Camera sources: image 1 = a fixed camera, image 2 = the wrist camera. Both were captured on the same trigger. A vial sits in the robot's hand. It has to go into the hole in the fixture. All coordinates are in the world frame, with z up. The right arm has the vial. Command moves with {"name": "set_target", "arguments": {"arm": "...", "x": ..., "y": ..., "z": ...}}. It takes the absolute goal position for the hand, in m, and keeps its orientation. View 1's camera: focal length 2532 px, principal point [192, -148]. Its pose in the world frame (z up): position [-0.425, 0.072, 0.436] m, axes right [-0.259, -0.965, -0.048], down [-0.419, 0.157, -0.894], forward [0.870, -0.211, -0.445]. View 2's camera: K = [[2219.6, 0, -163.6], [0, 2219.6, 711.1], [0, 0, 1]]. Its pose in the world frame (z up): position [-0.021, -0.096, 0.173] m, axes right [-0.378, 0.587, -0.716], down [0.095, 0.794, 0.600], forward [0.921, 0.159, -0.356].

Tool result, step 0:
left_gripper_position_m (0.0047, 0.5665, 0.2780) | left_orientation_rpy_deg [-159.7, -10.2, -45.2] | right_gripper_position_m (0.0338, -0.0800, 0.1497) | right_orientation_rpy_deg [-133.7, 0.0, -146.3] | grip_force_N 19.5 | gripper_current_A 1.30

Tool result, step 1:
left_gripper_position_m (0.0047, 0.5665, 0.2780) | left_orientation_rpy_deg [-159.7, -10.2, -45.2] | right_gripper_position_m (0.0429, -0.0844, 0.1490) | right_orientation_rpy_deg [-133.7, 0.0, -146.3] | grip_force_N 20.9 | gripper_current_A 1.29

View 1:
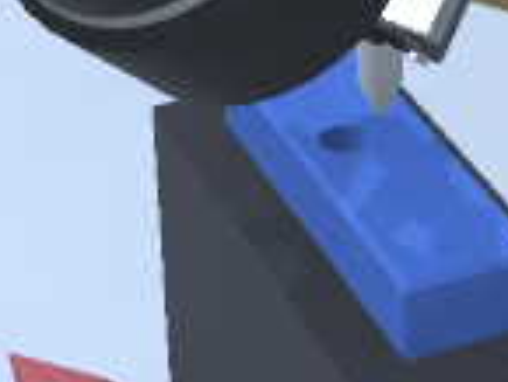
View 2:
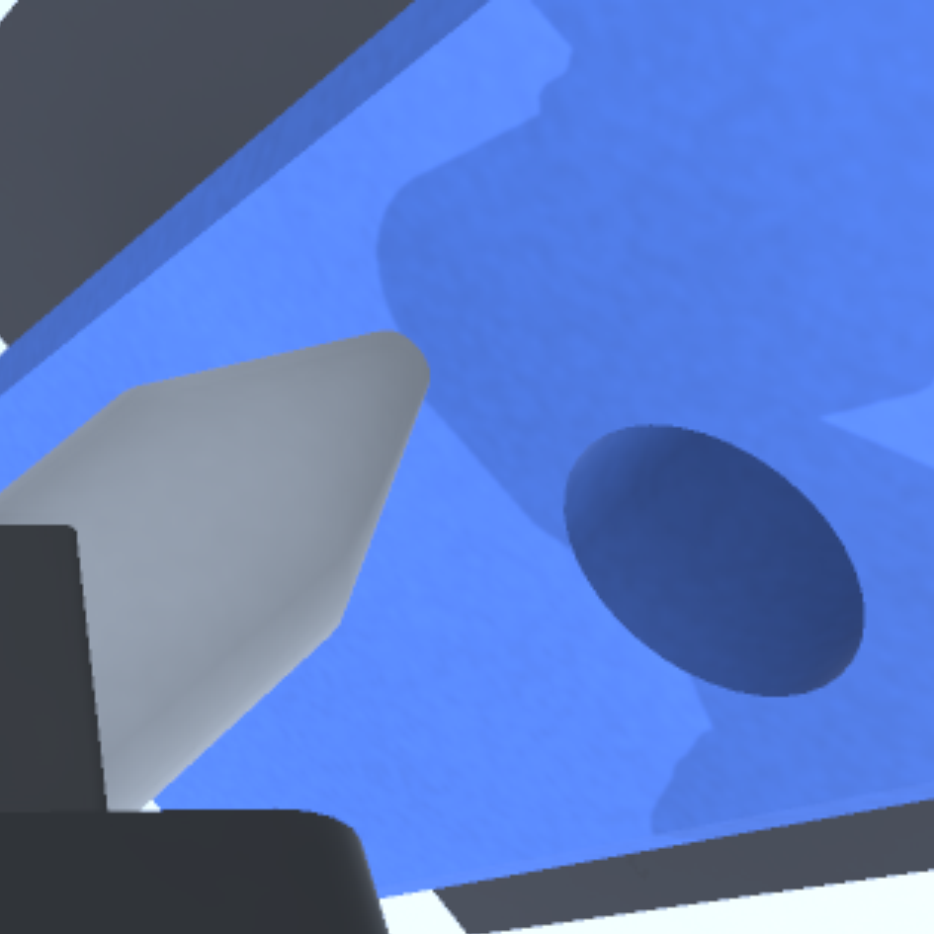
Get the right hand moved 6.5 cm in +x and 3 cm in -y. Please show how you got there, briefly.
Now at (0.0429, -0.0844, 0.1490)
Move by (0.0650, -0.0300, 0.0000)
x: 0.0429 + 0.0650 = 0.1079
y: -0.0844 - 0.0300 = -0.1144
z: 0.1490 + 0.0000 = 0.1490
So: {"name": "set_target", "arguments": {"arm": "right", "x": 0.1079, "y": -0.1144, "z": 0.1490}}
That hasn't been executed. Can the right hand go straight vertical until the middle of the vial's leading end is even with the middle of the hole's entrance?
{"name": "set_target", "arguments": {"arm": "right", "x": 0.0429, "y": -0.0844, "z": 0.1473}}
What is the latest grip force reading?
20.9 N
